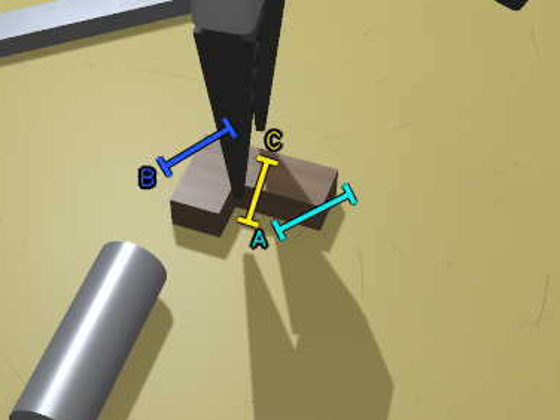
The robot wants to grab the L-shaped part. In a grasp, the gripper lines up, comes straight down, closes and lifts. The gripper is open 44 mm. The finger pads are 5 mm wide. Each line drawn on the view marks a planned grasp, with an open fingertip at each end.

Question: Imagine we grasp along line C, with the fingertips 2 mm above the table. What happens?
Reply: It's held firmly, and lifts cleanly.
